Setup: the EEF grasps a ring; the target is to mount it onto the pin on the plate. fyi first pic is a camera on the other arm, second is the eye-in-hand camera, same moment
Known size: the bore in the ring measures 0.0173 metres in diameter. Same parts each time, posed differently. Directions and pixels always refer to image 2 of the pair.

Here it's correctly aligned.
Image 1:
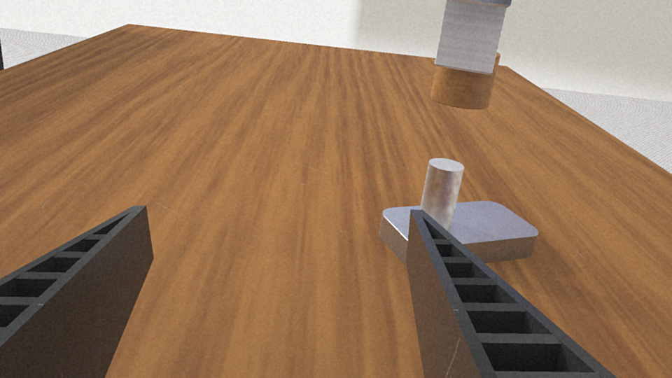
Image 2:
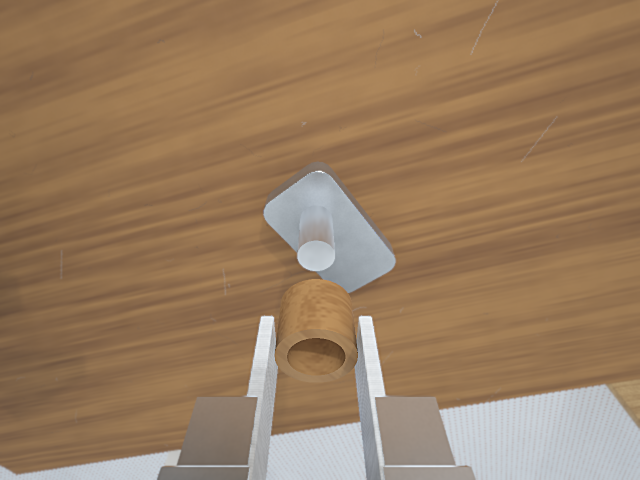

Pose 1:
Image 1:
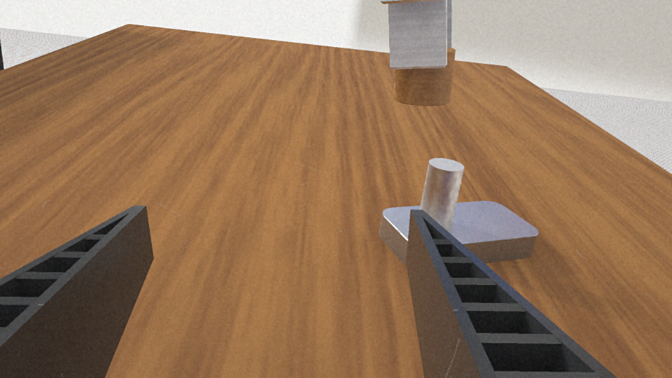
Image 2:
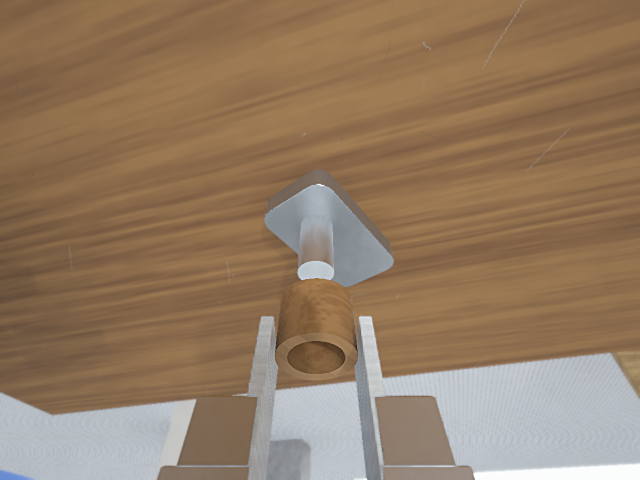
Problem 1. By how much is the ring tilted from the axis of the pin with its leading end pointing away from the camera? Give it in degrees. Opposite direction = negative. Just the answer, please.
6.0
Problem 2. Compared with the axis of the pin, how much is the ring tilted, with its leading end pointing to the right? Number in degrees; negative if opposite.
-0.5
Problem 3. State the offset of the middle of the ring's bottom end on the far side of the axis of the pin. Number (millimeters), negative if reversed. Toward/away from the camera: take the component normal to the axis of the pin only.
-15.8
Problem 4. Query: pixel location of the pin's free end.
[315, 273]
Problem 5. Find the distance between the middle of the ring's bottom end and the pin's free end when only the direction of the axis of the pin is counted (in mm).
26.7
